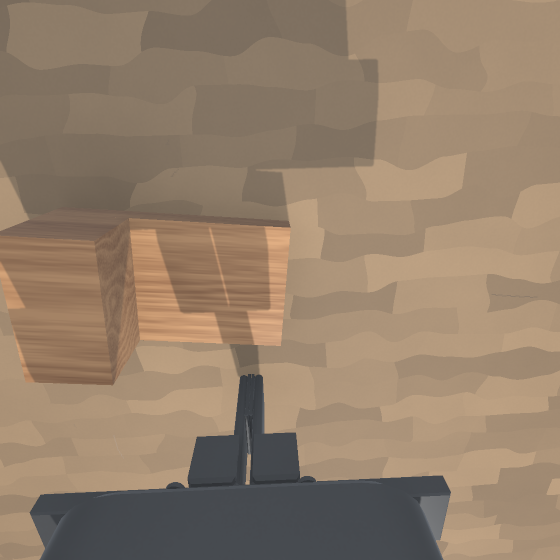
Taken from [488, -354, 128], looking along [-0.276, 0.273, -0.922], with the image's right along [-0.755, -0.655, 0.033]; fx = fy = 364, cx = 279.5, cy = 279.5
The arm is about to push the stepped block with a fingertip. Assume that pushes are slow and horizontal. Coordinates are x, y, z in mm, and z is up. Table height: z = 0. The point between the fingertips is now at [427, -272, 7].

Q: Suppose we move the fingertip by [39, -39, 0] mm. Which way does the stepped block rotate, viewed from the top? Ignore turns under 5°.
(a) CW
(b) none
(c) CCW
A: c

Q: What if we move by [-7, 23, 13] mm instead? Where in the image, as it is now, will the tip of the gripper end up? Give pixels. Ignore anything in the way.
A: [229, 457]
